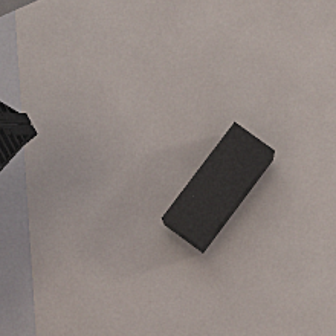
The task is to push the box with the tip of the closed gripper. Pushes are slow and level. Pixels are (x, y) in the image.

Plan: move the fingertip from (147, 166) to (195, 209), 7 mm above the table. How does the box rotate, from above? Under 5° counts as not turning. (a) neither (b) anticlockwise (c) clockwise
b
